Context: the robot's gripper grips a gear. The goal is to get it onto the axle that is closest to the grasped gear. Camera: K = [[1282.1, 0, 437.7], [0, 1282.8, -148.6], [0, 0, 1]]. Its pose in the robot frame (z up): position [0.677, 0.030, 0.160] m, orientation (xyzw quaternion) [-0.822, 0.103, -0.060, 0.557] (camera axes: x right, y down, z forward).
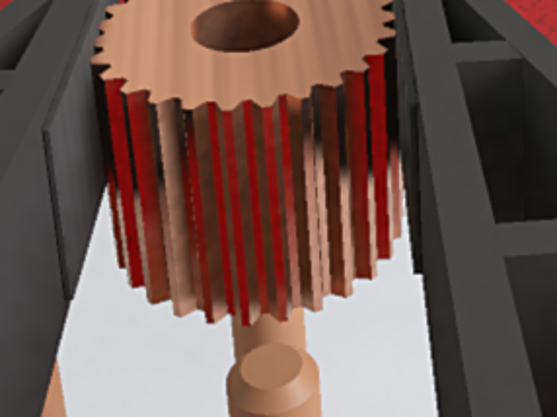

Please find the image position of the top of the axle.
[271, 365]
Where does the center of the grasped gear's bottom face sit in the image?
[261, 223]
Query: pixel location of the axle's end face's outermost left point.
[240, 370]
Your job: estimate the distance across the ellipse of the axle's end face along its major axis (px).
63 px
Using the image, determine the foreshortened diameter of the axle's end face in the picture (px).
45 px
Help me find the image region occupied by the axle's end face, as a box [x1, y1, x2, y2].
[240, 343, 302, 389]
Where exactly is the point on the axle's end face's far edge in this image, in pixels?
[269, 343]
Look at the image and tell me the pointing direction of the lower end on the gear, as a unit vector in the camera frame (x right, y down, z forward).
[0.02, 0.93, 0.37]
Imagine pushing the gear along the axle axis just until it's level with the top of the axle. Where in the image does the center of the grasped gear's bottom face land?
[272, 365]
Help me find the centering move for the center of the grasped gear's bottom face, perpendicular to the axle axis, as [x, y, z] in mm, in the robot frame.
[-0.1, 0.0, 0.0]
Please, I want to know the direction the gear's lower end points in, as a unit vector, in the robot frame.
[0.00, 0.00, -1.00]
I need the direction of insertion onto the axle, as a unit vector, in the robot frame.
[0.00, 0.00, -1.00]
